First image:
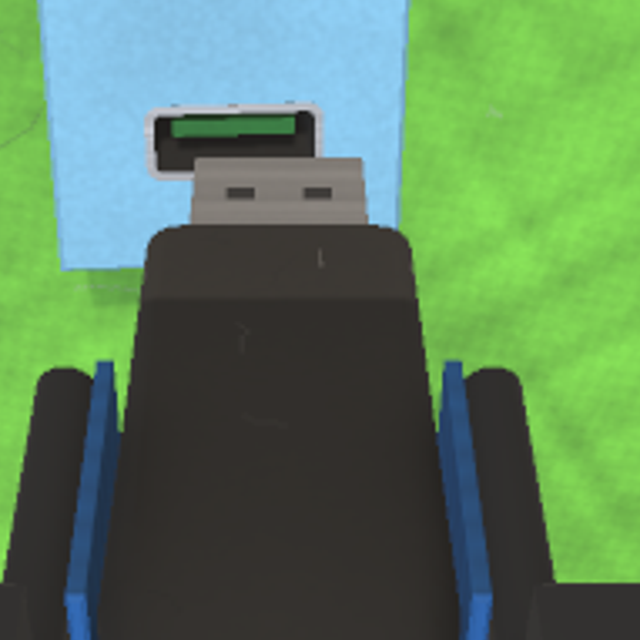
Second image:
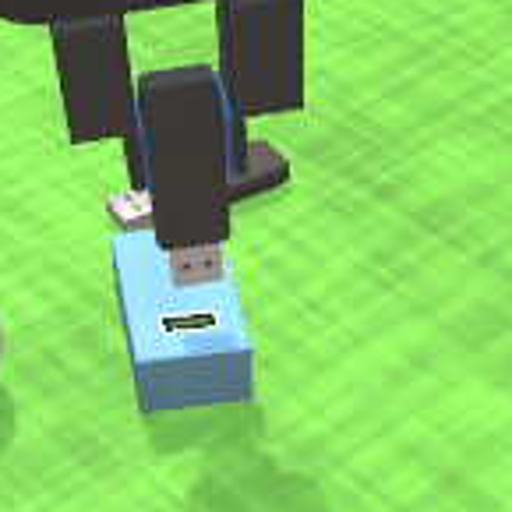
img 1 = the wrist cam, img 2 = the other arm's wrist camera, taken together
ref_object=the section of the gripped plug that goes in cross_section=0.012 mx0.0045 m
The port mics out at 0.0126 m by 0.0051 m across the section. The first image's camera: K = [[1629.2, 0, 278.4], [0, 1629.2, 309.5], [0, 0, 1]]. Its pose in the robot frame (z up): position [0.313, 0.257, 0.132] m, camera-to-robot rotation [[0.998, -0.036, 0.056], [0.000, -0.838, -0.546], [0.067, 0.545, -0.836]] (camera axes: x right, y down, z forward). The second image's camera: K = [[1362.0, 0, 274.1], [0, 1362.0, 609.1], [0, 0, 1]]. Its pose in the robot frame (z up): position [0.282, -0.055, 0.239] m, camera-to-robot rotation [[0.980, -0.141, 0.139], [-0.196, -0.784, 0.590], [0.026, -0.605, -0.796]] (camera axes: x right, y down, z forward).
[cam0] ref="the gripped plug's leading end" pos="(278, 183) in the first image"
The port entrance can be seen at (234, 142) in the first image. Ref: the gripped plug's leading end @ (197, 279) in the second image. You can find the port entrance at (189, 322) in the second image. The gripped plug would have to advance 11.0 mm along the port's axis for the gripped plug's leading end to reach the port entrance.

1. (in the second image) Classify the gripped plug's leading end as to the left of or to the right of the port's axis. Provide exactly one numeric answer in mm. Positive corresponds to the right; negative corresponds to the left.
2.4
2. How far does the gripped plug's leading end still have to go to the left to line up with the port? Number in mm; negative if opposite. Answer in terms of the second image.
2.4
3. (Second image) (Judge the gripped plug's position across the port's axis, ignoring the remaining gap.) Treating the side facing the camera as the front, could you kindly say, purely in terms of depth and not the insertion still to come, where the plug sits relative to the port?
Behind it
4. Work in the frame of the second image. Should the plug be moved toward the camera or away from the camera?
toward the camera
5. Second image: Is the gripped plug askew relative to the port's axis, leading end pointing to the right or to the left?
Right
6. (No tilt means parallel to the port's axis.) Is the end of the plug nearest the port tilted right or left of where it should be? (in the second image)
right
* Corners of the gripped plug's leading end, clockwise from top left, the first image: (195, 155), (362, 155), (361, 210), (196, 210)
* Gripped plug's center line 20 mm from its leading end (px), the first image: (278, 335)
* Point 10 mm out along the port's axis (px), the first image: (240, 204)
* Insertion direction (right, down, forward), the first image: [-0.07, -0.54, 0.84]
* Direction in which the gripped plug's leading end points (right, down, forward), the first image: [0.00, -0.54, 0.84]
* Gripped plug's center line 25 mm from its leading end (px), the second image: (188, 189)
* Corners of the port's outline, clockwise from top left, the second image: (161, 318), (212, 312), (216, 326), (165, 332)
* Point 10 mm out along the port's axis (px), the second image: (188, 289)
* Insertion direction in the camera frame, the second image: [-0.03, 0.61, 0.80]
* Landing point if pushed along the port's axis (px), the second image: (198, 315)
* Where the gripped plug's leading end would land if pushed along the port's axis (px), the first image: (269, 115)
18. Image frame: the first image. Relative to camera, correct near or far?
Far
